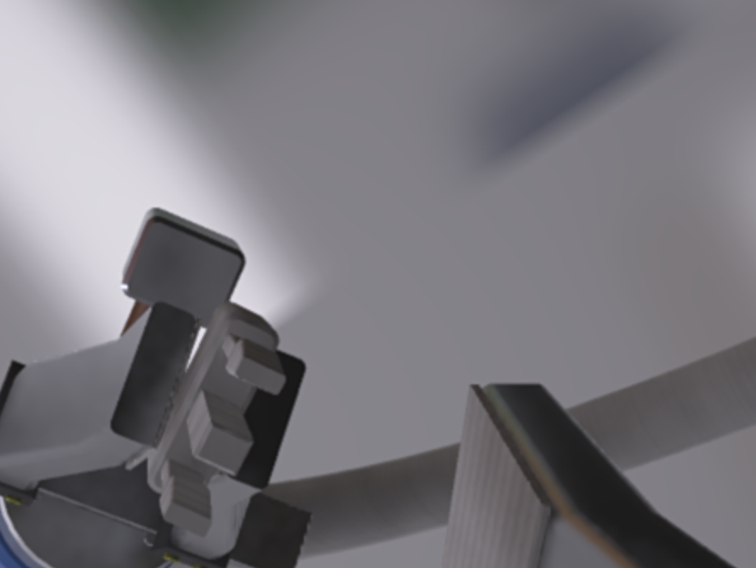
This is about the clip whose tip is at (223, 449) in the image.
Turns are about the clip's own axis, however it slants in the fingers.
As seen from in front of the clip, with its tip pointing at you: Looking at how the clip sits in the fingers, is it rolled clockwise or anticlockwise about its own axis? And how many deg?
3.0° clockwise
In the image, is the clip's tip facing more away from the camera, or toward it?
toward
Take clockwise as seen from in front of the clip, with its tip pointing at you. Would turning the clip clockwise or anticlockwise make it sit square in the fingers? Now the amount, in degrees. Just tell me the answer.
3.0° anticlockwise
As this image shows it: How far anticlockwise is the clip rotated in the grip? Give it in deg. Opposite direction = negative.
-3.0
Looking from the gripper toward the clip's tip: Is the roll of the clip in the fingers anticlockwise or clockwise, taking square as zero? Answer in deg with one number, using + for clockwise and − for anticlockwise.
-3.0
